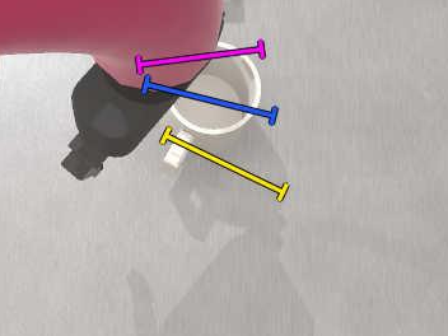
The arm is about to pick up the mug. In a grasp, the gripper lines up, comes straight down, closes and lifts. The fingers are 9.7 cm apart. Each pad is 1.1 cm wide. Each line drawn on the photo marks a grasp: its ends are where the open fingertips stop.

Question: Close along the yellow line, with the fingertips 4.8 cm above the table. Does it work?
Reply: Yes
